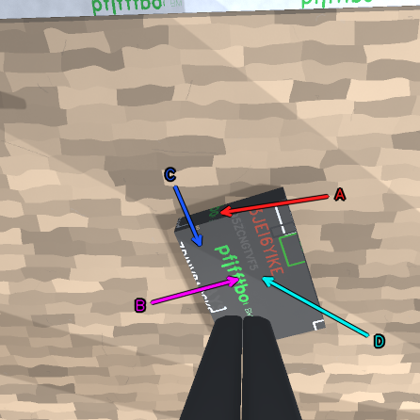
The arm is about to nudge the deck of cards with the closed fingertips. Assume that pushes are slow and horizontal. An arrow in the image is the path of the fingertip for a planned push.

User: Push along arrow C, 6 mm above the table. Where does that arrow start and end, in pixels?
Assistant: From (175, 187) to (199, 244)

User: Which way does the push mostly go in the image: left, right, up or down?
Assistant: down

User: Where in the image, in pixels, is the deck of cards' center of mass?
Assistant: (253, 274)

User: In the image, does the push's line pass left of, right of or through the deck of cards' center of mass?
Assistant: Left of it

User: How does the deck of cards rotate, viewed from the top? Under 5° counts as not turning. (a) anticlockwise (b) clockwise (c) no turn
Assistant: a
